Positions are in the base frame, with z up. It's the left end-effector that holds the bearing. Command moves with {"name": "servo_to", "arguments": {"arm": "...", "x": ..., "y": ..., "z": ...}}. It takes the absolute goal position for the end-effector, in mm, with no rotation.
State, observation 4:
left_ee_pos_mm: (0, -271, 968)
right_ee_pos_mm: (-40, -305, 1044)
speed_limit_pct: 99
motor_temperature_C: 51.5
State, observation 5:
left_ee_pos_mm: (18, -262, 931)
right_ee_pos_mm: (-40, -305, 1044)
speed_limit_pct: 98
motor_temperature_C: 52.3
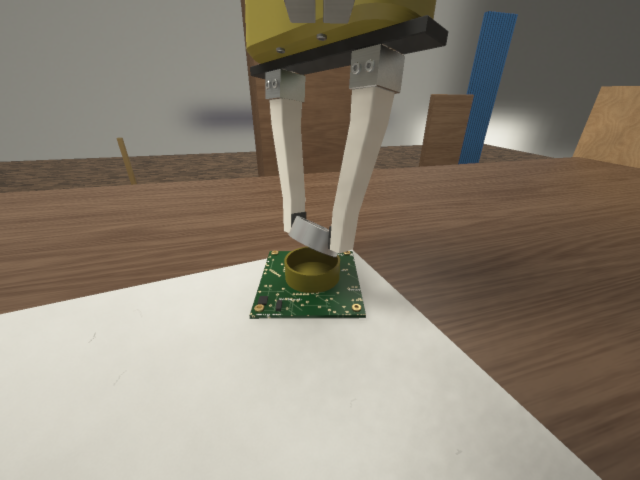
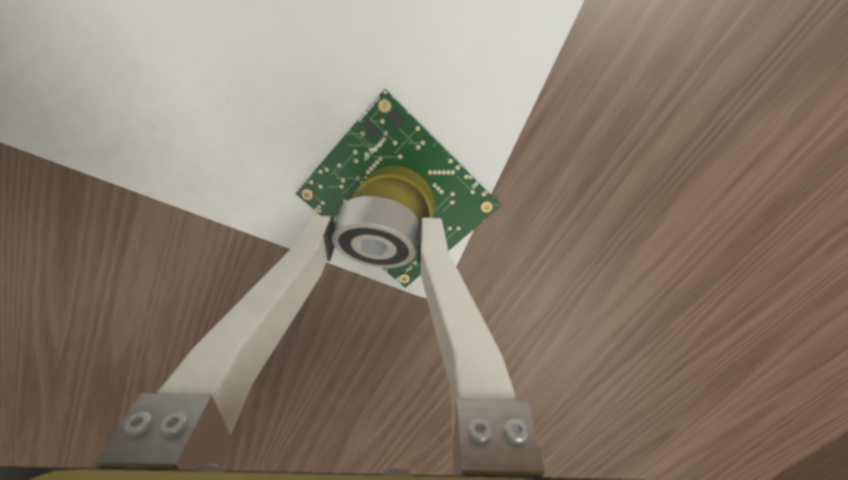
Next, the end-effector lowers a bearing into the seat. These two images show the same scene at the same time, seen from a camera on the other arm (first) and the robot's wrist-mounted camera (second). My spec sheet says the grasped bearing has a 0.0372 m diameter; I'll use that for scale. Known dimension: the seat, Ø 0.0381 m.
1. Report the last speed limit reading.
98%
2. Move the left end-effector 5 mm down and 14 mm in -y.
{"name": "servo_to", "arguments": {"arm": "left", "x": 18, "y": -276, "z": 926}}
